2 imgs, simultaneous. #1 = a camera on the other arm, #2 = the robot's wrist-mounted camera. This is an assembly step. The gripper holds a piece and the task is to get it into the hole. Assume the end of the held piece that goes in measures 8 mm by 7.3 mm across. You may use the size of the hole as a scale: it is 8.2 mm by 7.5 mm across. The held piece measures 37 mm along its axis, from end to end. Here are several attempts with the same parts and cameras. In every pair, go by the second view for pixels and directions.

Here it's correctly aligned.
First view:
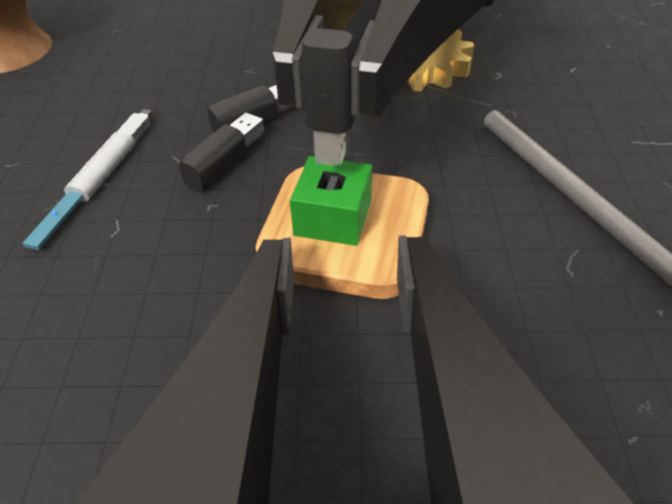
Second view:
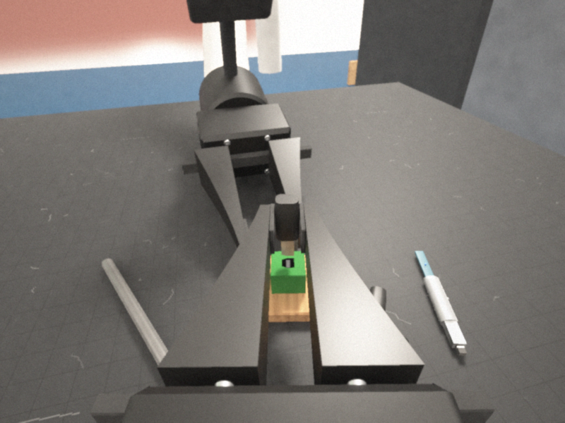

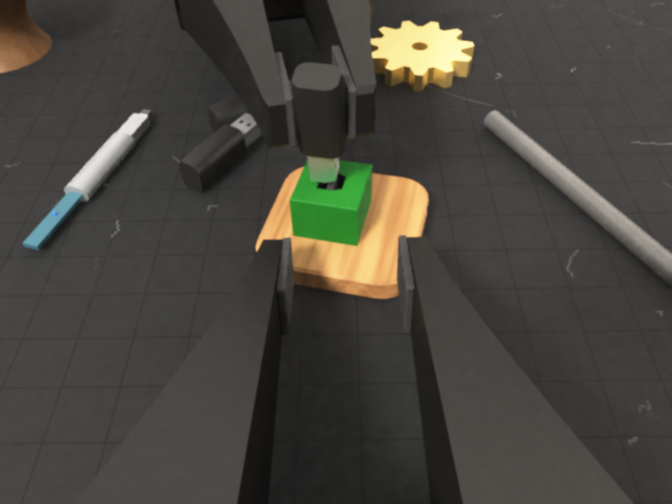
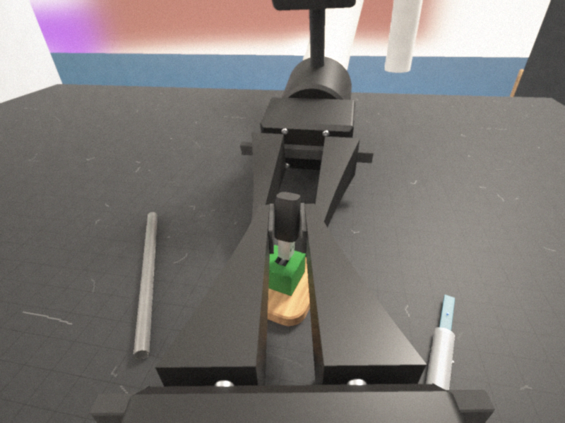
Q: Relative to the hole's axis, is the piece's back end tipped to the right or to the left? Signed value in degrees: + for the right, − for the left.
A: 4

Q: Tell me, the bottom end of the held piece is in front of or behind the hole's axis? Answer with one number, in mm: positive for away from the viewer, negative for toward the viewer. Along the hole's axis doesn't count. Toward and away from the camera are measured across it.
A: -0.1

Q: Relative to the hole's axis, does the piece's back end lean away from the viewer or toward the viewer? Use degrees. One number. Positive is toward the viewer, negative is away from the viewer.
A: -10

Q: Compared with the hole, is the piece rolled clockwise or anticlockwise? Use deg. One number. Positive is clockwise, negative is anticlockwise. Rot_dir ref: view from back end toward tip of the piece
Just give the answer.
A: -2
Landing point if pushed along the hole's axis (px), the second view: (285, 260)
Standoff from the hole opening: 3.6 mm
